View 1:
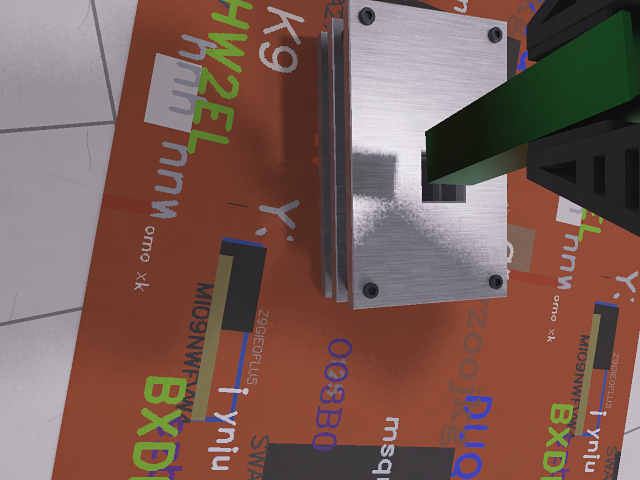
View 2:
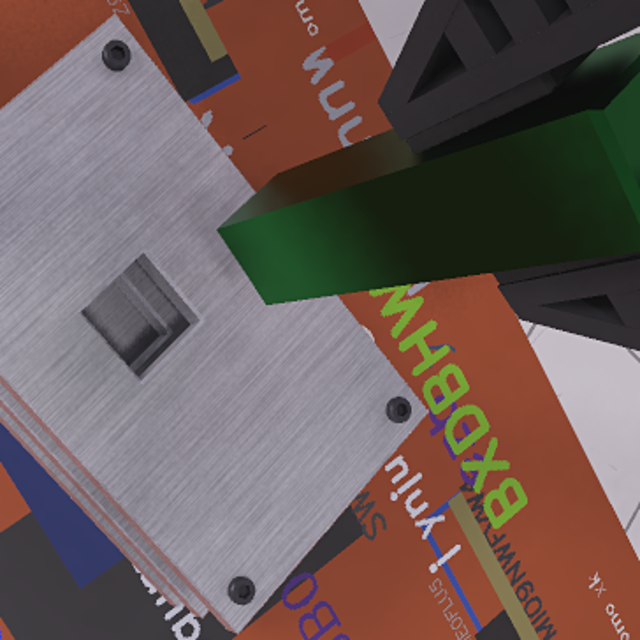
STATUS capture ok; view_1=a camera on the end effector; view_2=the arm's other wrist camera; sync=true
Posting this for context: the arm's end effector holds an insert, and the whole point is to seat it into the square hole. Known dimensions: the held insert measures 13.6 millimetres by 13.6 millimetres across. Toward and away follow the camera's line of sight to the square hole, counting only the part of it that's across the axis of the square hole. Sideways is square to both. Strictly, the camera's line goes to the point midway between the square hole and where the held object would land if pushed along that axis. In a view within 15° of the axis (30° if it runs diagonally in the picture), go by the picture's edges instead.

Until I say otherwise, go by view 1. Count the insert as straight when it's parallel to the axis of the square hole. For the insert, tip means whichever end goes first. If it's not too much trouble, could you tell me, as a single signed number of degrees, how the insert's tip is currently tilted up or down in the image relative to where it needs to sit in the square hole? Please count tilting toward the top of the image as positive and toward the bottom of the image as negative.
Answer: -7°

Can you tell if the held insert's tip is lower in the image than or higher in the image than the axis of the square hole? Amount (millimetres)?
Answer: Higher, 4.5 mm

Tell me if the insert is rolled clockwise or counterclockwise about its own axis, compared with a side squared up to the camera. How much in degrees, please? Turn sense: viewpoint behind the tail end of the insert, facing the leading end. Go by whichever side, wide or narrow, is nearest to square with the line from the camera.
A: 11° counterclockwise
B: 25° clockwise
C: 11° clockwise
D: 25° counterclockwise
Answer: B

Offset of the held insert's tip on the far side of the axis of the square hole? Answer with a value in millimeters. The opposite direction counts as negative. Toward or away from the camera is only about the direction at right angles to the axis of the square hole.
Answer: -13.0

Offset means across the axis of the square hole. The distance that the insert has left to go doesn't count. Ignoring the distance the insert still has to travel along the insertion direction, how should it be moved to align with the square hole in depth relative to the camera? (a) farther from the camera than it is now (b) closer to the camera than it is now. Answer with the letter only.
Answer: a
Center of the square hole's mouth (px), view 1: [444, 176]
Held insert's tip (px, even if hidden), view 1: [447, 159]
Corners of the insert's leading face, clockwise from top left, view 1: [426, 135], [465, 138], [468, 183], [428, 181]
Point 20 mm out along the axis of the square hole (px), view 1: [485, 168]
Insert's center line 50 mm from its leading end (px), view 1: [628, 75]
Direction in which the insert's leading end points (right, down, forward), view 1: [-0.31, 0.09, 0.95]
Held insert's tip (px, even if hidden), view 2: [269, 240]
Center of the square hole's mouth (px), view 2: [143, 315]
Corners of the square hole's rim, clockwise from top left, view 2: [81, 311], [144, 251], [202, 320], [142, 380]
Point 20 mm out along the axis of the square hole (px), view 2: [195, 293]
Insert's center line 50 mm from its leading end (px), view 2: [605, 150]
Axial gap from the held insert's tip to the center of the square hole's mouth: 21.8 mm
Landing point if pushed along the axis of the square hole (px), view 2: [202, 272]
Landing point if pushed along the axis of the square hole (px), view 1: [406, 169]
